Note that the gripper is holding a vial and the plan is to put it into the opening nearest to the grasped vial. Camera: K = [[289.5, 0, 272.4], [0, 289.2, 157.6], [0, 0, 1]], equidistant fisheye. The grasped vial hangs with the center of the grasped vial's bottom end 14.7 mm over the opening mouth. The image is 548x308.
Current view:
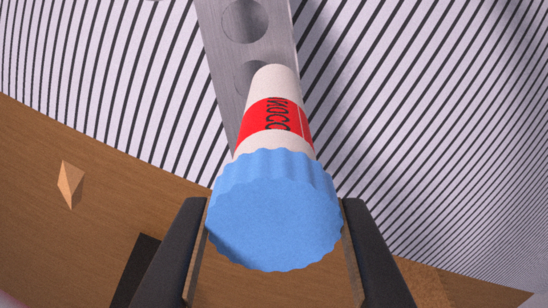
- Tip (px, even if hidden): (275, 86)
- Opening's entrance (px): (256, 81)
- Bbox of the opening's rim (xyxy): [233, 60, 278, 102]
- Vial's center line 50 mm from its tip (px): (274, 123)
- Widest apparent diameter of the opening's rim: 45 px
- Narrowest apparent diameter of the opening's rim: 42 px
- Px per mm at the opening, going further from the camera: 1.5
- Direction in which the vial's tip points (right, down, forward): [0.01, -0.54, 0.84]
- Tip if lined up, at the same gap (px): (254, 89)
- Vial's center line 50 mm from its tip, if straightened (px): (275, 123)
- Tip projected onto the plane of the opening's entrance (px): (275, 78)
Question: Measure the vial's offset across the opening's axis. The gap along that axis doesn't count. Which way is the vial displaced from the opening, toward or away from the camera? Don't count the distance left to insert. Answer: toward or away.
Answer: toward
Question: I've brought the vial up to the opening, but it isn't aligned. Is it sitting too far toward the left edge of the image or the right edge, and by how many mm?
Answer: The right edge, 11.5 mm
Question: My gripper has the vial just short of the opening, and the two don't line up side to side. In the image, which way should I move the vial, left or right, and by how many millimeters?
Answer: Left, 11.5 mm
